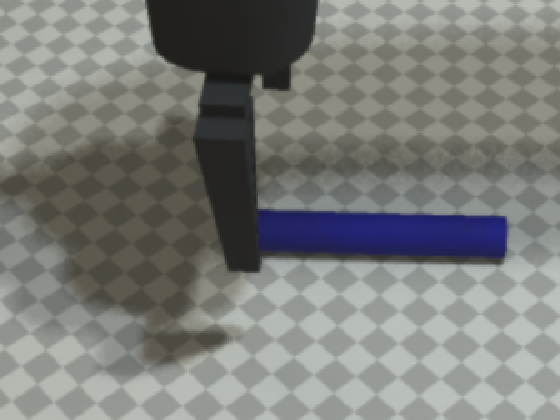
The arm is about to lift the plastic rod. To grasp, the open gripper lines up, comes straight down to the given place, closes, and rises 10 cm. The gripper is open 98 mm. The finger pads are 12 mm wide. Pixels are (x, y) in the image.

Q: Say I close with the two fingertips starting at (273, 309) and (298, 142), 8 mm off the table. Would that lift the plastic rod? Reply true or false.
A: true
